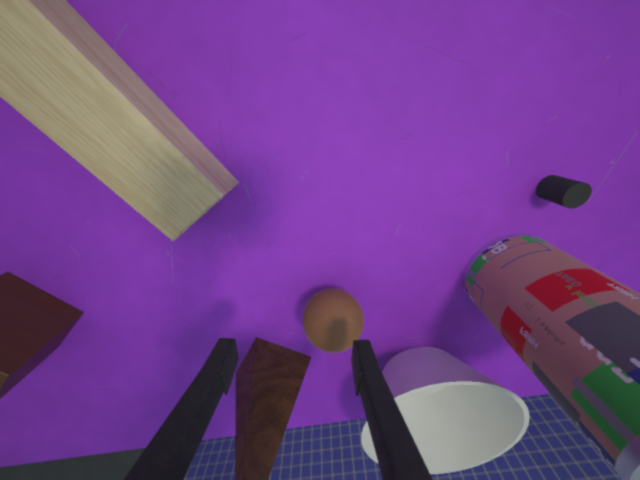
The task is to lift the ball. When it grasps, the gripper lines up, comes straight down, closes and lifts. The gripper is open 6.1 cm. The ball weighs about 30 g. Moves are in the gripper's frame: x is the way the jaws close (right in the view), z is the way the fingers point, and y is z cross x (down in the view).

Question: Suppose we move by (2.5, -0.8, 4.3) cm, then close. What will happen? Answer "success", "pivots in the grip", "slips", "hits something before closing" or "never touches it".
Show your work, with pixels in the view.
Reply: Open fingertips: (292, 287) and (382, 289)
Their height above the table: 2.9 cm
Way in: clear.
Between the pads: nothing. They close 0.3 cm to the side of it.
Answer: never touches it

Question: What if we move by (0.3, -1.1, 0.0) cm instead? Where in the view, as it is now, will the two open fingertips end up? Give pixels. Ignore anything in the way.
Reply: (240, 333) and (359, 335)

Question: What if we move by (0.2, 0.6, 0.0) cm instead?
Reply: (243, 356) and (355, 357)

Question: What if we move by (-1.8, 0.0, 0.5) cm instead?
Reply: (207, 340) and (318, 341)
